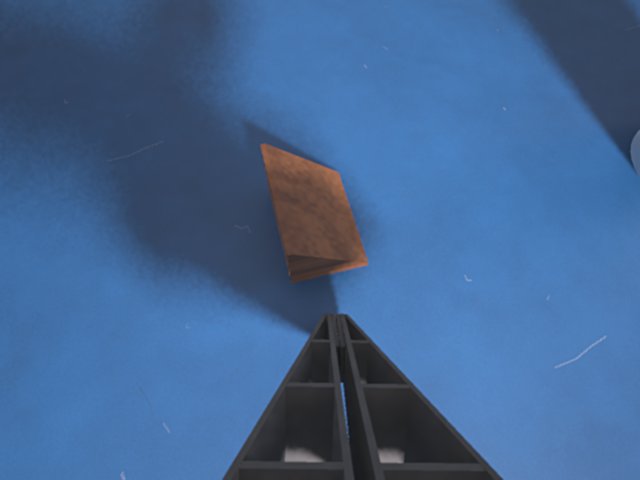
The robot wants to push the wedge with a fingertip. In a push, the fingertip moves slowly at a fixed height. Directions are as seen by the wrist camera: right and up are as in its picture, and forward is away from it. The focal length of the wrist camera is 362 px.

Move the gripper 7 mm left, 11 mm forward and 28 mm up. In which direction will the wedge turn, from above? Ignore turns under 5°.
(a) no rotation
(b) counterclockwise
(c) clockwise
a

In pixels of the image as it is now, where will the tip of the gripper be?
[317, 259]

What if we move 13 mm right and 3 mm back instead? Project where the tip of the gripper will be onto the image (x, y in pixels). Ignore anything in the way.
[368, 331]

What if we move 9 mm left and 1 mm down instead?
[312, 332]
